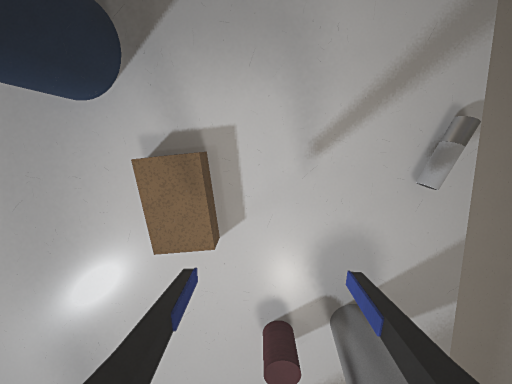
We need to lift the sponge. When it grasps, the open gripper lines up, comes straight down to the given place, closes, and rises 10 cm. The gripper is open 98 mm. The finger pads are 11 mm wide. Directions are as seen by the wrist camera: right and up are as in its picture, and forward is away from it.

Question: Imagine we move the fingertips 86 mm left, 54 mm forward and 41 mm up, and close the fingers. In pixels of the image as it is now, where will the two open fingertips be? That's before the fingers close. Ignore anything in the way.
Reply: (122, 207) and (227, 208)

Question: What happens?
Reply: It's held firmly, and lifts cleanly.

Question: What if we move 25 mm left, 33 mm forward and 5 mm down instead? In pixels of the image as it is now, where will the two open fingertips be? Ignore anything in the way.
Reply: (179, 264) and (298, 266)

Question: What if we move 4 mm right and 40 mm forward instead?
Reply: (216, 255) and (330, 257)
